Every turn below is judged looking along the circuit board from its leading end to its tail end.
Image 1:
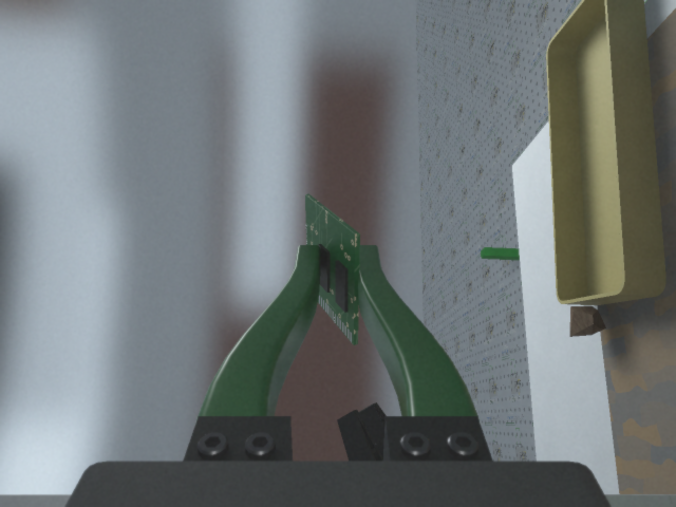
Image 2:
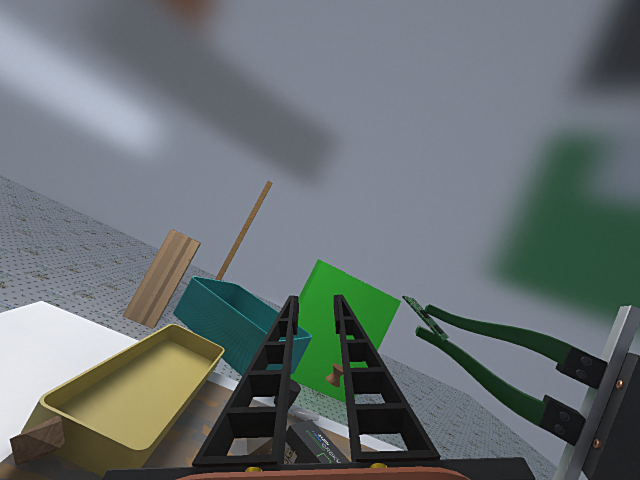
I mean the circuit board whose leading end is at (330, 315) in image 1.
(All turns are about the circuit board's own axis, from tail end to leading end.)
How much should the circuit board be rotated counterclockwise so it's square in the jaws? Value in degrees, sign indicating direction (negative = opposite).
24
